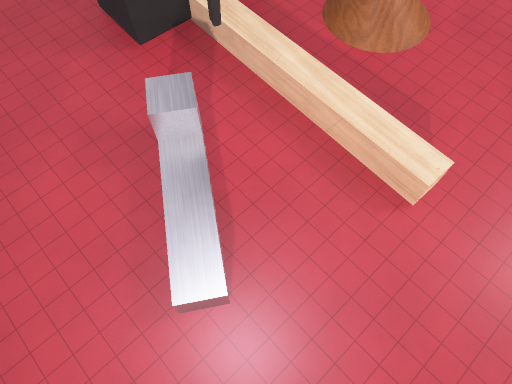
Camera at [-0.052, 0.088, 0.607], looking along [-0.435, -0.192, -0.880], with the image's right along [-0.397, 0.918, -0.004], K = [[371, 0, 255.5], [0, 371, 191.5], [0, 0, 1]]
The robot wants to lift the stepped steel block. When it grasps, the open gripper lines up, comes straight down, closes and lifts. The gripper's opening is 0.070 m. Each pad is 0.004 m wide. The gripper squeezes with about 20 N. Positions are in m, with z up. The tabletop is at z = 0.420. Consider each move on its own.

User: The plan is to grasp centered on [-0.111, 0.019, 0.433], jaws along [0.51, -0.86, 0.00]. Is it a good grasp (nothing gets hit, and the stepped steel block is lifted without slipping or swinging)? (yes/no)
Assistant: yes

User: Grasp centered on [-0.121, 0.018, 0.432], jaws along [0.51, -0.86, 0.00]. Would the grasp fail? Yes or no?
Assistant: No

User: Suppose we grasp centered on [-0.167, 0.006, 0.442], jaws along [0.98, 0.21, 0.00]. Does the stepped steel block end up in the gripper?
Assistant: No

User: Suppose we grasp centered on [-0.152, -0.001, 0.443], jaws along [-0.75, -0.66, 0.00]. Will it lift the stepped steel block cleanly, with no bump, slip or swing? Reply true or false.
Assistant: true
